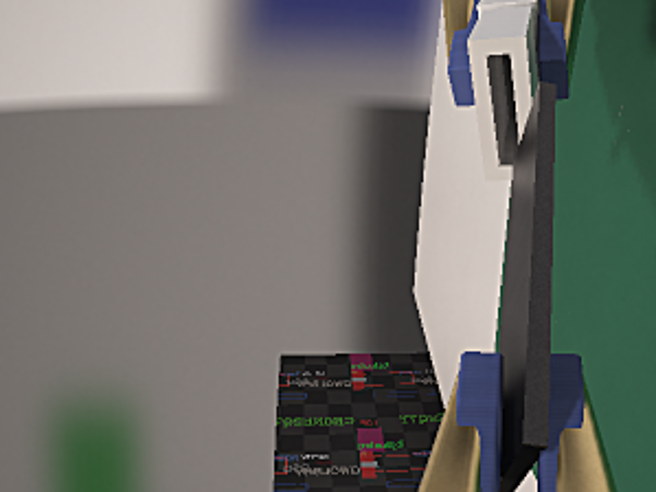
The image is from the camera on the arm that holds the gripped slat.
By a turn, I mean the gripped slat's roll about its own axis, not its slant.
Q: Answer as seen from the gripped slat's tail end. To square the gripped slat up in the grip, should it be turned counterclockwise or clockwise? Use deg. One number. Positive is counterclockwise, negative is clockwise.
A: 12.3

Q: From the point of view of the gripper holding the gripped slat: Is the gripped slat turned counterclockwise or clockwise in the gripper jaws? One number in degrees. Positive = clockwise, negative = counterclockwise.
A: 12.3
